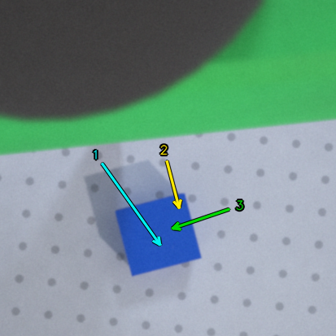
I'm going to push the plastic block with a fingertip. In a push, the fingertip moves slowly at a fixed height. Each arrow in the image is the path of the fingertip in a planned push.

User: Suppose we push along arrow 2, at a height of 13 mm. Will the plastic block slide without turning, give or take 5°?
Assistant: No.
